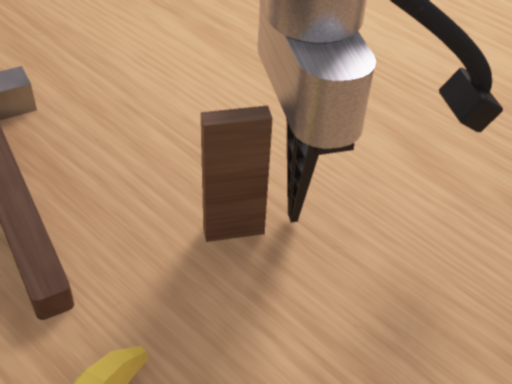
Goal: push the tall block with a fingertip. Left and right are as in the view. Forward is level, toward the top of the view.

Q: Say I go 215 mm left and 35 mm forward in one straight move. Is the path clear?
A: No.
